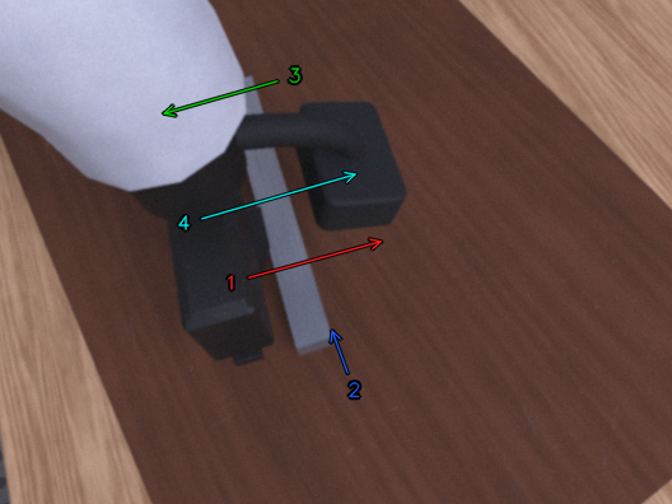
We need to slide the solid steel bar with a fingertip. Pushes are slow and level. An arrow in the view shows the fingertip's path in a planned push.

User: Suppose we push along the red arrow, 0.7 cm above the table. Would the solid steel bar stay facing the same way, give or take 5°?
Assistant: No.
